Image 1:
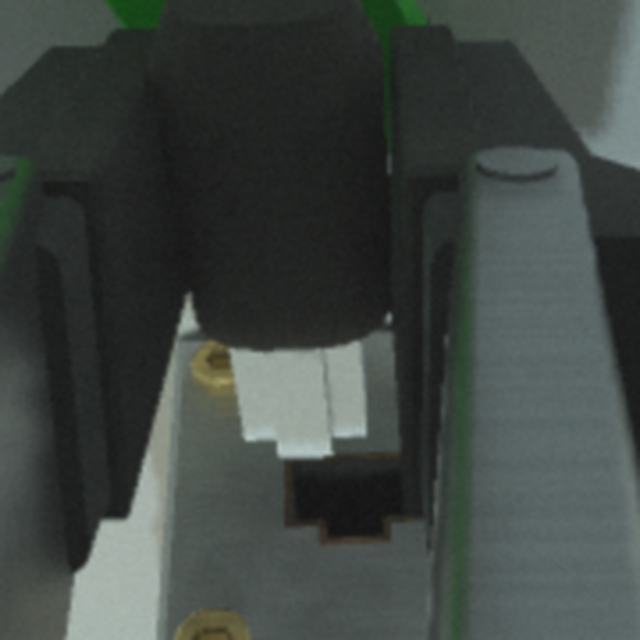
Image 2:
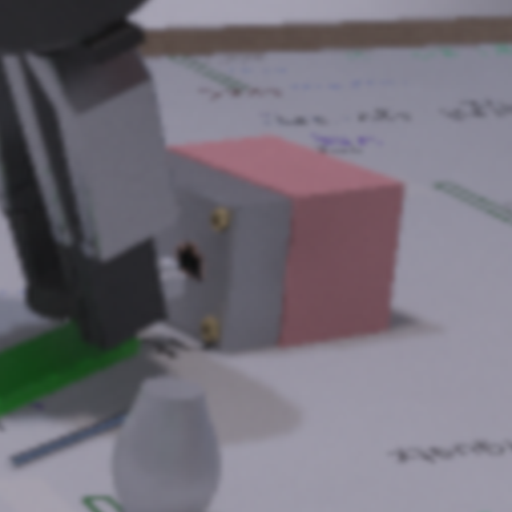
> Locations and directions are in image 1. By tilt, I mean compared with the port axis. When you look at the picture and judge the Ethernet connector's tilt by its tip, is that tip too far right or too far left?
The tip is too far right.

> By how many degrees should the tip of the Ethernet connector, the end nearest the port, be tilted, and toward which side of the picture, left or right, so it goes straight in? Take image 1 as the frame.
1.6° to the left

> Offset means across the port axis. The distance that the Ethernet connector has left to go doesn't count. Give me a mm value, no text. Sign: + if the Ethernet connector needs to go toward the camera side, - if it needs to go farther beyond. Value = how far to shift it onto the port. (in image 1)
2.5

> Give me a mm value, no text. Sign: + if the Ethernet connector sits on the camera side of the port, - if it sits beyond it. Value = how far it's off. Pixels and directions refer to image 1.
-2.5

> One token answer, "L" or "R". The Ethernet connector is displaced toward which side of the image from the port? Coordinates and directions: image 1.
L

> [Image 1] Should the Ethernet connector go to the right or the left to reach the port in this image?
The right

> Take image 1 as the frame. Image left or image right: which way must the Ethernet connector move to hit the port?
Image right
